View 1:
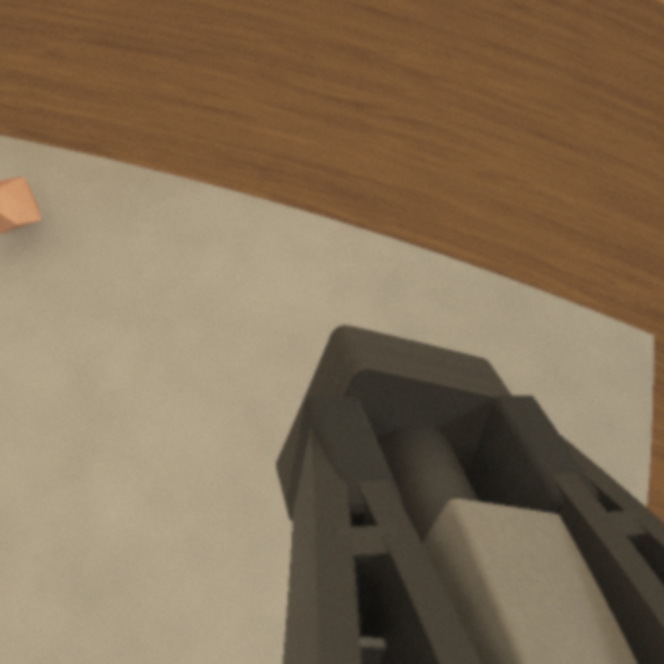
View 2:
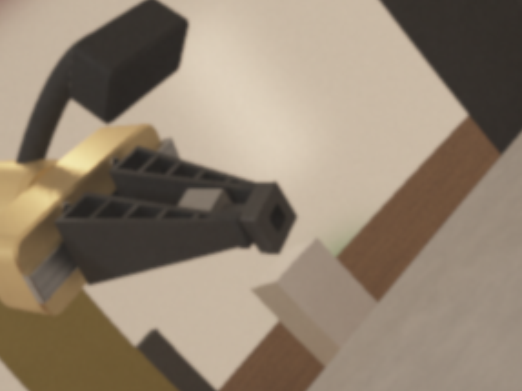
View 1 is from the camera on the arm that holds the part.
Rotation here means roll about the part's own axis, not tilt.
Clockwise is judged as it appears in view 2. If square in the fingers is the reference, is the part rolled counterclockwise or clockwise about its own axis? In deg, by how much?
counterclockwise, 12°
